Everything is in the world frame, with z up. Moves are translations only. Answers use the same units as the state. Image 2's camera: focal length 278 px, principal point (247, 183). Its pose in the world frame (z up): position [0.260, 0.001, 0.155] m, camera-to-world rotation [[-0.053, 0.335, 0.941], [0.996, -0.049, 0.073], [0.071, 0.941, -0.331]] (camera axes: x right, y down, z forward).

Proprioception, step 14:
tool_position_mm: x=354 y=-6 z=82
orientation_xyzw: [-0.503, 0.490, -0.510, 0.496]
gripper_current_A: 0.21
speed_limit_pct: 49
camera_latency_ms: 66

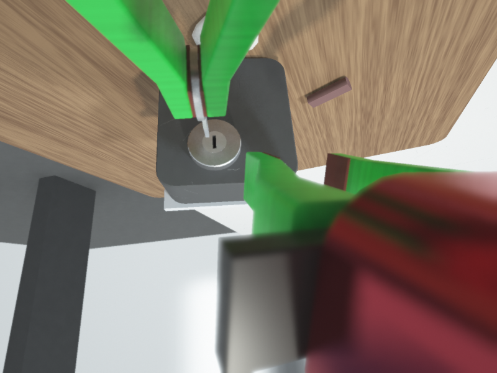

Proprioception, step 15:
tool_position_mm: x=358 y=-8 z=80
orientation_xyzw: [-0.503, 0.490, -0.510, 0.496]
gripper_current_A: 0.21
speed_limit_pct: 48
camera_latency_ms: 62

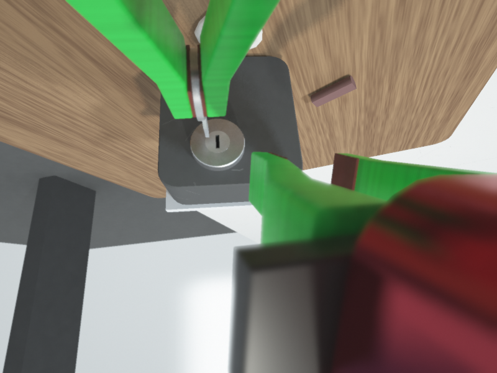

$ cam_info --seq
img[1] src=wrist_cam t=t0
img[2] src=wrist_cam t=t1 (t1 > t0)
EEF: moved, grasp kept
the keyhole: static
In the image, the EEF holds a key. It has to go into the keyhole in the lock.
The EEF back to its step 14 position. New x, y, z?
x=354 y=-6 z=82
